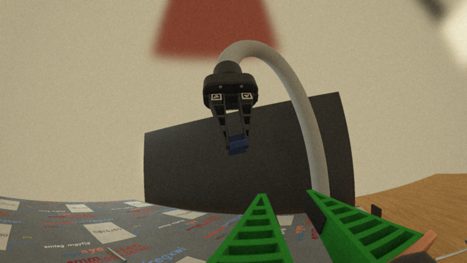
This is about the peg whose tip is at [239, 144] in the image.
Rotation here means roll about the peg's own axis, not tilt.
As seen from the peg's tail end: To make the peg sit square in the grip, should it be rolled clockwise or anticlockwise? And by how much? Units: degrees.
anticlockwise, 9 deg
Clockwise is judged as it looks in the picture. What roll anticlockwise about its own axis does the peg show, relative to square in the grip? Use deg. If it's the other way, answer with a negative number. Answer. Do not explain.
9
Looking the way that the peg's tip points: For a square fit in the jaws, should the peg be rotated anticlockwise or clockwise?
anticlockwise
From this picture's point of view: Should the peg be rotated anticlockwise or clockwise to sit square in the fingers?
clockwise
